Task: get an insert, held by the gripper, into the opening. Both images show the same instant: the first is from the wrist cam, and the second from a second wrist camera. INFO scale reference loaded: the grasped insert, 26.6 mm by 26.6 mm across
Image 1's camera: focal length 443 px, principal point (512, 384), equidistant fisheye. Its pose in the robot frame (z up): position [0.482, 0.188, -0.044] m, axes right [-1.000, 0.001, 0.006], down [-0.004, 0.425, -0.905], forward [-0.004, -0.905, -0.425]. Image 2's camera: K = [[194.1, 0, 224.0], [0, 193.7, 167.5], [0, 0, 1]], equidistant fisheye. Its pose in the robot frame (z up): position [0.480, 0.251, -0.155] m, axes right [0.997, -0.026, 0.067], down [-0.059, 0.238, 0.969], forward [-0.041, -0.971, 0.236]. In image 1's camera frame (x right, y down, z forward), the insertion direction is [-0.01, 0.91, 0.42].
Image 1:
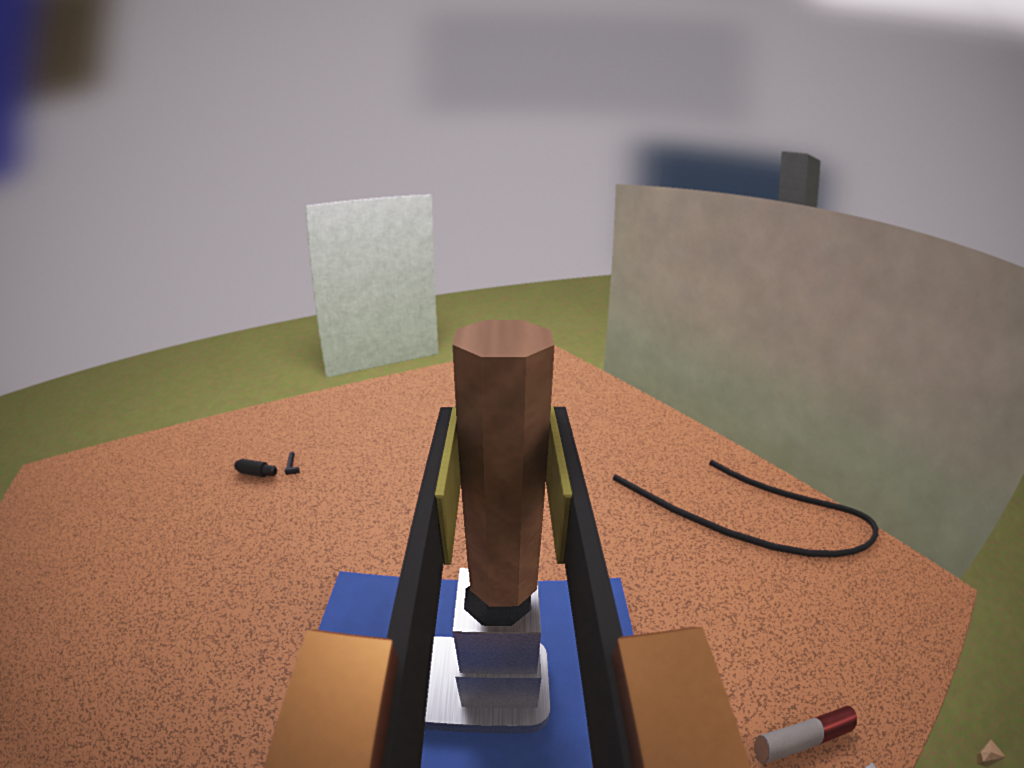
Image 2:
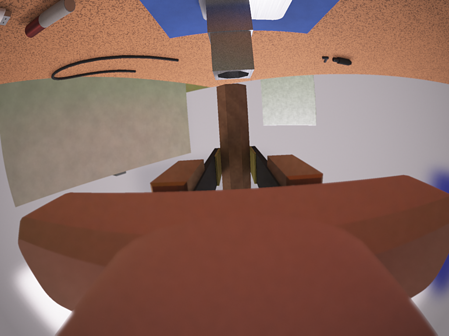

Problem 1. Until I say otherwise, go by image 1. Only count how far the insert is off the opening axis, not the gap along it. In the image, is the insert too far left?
No

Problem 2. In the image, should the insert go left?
Yes

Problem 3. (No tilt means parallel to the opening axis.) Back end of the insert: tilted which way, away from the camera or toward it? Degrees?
Toward the camera, 2.7°

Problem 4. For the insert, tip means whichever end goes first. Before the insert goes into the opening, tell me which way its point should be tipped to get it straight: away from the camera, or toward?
Toward

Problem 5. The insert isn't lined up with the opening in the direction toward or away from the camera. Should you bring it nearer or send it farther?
Nearer
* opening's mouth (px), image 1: (497, 599)
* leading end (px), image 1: (503, 579)
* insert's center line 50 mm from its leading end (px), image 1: (503, 490)
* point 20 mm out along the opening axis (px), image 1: (496, 569)
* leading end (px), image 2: (231, 87)
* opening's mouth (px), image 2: (233, 75)
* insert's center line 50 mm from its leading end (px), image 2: (234, 140)
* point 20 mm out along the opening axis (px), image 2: (234, 95)
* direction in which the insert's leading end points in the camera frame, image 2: [-0.06, -0.98, -0.19]
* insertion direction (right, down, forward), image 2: [-0.07, -0.97, -0.24]
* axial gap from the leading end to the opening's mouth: 11.2 mm
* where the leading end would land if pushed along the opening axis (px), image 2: (230, 75)
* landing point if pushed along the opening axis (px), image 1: (503, 596)

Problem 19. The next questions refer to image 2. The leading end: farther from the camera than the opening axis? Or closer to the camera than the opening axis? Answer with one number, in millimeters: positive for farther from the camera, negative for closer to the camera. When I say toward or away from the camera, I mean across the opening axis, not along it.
+1.7

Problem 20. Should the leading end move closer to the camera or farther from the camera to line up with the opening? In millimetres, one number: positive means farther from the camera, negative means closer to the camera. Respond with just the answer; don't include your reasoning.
-1.7
